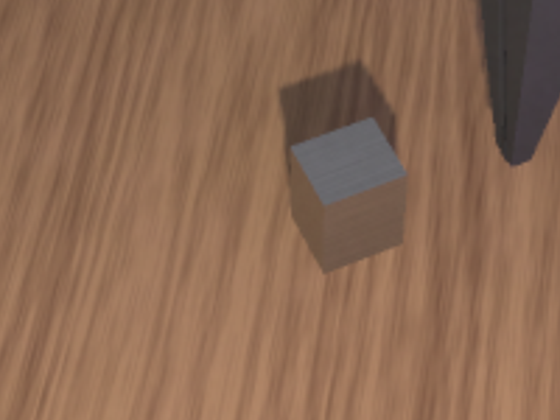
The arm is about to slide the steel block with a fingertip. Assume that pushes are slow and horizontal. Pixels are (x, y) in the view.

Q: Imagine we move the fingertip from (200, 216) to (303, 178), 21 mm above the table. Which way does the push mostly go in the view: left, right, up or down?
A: right

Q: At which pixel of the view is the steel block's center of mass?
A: (347, 196)

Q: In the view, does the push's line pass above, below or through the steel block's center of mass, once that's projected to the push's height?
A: Above it

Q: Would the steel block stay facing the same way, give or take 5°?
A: No
